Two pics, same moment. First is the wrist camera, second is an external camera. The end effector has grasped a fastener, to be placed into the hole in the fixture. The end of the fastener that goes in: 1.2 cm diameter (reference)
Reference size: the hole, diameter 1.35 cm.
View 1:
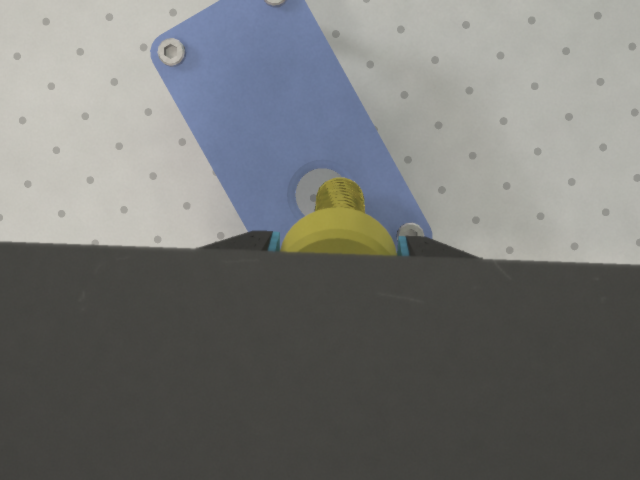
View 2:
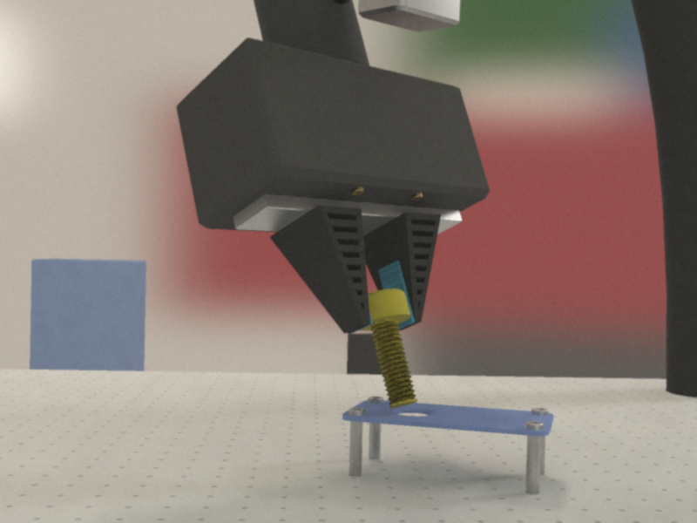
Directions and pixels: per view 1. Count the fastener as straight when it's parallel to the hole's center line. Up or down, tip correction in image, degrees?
Down 22°

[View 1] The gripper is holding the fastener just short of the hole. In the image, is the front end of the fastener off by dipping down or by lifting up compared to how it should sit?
up

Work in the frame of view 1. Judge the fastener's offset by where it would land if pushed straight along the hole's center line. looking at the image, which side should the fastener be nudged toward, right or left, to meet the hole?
left

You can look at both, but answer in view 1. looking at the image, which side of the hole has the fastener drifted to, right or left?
right

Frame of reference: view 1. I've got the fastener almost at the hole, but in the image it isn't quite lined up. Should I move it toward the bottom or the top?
top

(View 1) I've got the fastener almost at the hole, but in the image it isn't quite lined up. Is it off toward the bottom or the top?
bottom

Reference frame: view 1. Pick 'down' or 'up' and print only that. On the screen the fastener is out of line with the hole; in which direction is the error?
down
